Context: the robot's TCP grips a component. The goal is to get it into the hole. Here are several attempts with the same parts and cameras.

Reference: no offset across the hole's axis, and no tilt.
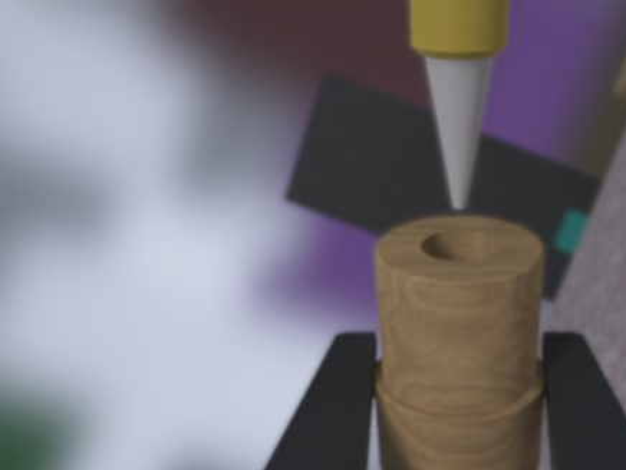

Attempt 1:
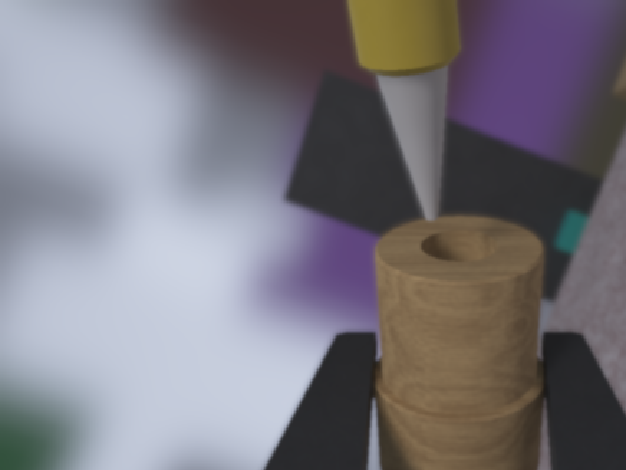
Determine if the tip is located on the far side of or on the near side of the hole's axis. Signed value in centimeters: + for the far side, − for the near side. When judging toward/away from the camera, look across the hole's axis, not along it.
-0.48

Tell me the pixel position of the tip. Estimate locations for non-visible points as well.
(432, 217)

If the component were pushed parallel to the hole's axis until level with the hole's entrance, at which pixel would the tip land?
(433, 259)

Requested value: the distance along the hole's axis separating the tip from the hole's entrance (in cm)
0.60 cm
